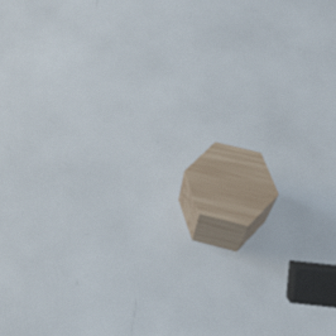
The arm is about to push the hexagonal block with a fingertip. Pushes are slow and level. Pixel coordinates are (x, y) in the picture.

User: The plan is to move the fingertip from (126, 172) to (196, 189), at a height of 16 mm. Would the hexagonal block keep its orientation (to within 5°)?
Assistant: Yes.

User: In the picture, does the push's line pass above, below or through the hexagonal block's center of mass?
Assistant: Through it

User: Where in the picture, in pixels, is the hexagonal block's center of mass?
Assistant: (226, 197)

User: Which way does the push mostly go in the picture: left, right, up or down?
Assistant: right
